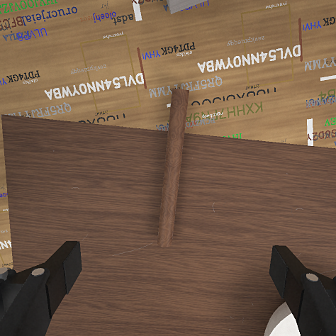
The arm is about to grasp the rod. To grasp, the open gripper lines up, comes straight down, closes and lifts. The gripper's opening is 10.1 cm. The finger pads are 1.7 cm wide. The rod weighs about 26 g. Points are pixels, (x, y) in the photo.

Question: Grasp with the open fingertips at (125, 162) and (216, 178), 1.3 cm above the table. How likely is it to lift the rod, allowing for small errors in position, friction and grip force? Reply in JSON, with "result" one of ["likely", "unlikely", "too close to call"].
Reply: {"result": "too close to call"}
